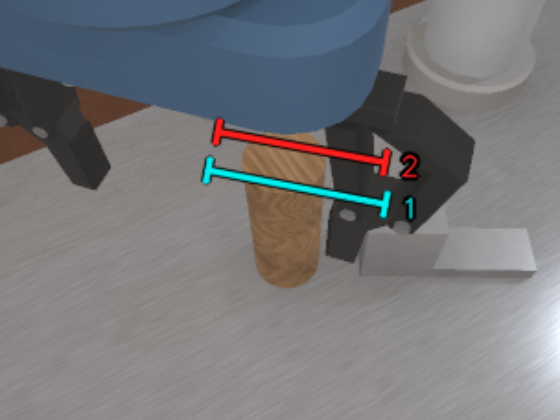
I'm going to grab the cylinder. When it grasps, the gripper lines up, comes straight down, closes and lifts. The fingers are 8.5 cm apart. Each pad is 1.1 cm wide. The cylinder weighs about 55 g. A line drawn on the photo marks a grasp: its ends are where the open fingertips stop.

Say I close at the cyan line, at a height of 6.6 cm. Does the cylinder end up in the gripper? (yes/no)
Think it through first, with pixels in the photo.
Open fingertips: (208, 170) and (385, 204)
Way in: clear.
The fingers overlap it by 2.3 cm from their tips.
Width at the pads: 3.6 cm
Once gripped, the pads press on it head-on.
Weight: about 55 g
Center of mass: (285, 216), 0.4 cm horizontally from the middle of where it's gripped
The pads can hold that.
Answer: yes
